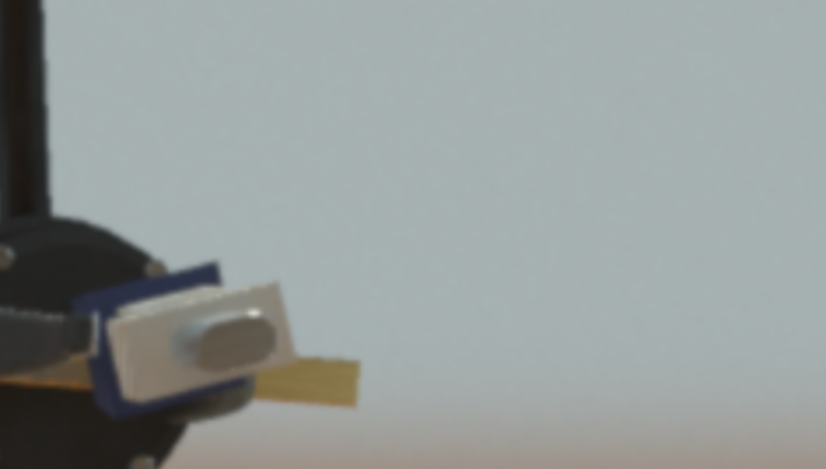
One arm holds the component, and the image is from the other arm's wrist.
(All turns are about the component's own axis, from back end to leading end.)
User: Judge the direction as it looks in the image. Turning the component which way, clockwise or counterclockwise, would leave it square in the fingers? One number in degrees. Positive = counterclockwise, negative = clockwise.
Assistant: -19
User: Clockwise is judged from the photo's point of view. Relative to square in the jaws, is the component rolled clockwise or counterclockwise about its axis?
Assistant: Counterclockwise
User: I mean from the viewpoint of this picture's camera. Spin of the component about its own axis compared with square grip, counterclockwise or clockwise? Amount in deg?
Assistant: 19° counterclockwise
